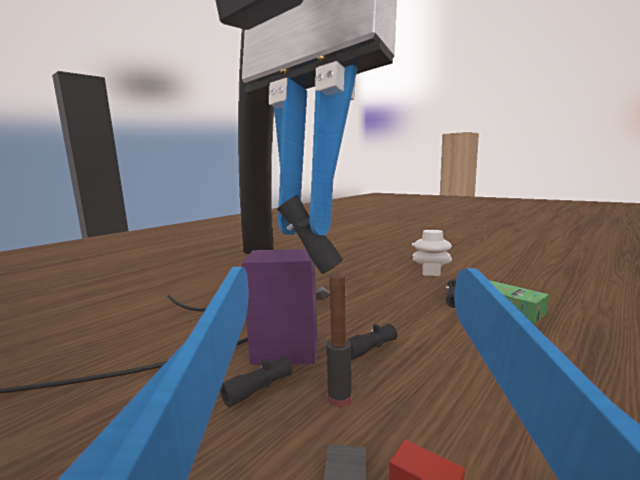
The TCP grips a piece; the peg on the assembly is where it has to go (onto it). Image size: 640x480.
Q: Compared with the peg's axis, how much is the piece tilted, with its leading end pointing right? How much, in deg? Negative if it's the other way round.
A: 33
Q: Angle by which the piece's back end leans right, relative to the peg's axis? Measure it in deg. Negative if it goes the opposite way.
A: -33
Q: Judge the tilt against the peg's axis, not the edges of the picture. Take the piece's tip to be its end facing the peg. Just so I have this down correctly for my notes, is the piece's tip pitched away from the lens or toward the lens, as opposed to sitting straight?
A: Toward
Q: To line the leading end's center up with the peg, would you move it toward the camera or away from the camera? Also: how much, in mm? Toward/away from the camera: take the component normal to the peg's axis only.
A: Can't tell exactly from this view: probably between 10.0 mm toward and 0.0 mm. A closer look or another angle would help.
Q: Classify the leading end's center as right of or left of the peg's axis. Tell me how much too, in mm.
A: Left, 3.2 mm
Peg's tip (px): (337, 275)
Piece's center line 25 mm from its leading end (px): (312, 238)
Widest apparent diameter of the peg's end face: 15 px
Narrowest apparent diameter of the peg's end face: 5 px
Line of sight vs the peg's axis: 71 degrees
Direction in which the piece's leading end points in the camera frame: [0.57, 0.82, 0.04]
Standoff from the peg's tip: 5.4 mm
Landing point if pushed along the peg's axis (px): (332, 273)
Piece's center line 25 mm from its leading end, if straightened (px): (331, 233)
